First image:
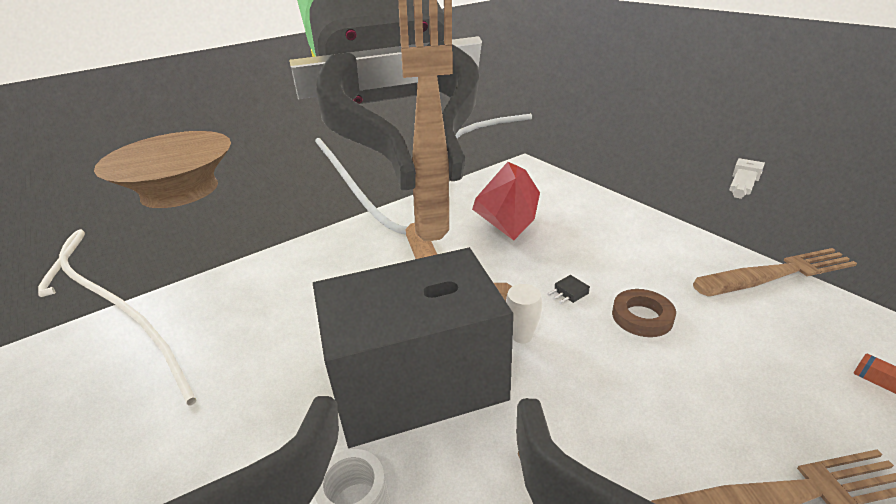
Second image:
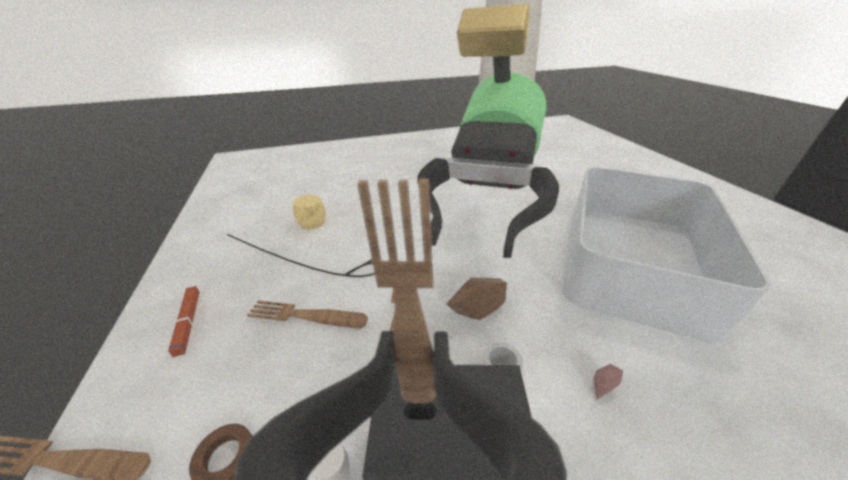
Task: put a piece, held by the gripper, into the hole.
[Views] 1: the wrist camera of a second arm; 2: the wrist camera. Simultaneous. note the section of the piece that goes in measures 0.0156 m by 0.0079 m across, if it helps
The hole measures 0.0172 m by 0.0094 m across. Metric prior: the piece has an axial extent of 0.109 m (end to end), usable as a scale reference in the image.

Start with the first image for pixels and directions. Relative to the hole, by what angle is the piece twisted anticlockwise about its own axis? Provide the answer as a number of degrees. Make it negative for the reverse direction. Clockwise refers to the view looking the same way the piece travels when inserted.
-3

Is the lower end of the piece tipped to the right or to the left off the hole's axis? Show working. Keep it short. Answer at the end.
Lower end at (432, 238)
50 mm back along its center line: (429, 131)
If it were straight, that would be at (424, 131)
The difference has a component of 5.1 px to the right
At about 2.53 px/mm, that's 5.1 / 2.53 = 2.0 mm
Its top leans asin(2.0 / 50) = 2° that way, so its lower end points to the left
So: Left

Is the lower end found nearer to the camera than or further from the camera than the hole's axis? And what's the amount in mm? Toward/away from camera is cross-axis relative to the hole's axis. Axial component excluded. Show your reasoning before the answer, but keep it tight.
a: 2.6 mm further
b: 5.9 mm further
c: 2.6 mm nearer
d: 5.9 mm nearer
The first image: lower end at (432, 238), hole at (440, 289)
The second image: lower end at (419, 397), hole at (420, 410)
Let g be the gap along the axis, d the offset away from the first image's camera, and s the offset to the right in the first image
s ≈ -1.9 mm
In the first image it looks 23.4 mm out along the axis: 0.78 g + 0.62 d = 23.4
In the second image it looks 5.2 mm out along the axis: 0.43 g - 0.86 d + 0.29 s = 5.2
Solving: g = 25.3 mm, d = 5.9 mm
So: b

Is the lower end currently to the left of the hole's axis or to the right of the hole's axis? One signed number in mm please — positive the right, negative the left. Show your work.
Lower end at (432, 238), hole at (440, 289)
Gap along the axis ≈ 25.2 mm
Pushed straight in, it lands at (436, 282)
Its miss has a component of 4.0 px to the left
Scale that way ≈ 2.1 px/mm
Offset = 4.0 / 2.1 = 1.9 mm
So: -1.9

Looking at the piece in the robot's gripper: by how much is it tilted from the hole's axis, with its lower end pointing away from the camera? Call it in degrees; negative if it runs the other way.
-1

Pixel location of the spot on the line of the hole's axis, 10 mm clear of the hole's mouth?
(439, 272)

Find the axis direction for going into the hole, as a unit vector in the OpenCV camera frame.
[0.05, 0.82, 0.57]

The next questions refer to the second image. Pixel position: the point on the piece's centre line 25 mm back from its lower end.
(415, 366)

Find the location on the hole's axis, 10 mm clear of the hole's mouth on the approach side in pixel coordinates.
(419, 400)

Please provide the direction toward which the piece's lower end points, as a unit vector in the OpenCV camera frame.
[0.05, 0.81, 0.59]

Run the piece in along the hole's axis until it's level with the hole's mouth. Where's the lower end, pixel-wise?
(420, 423)
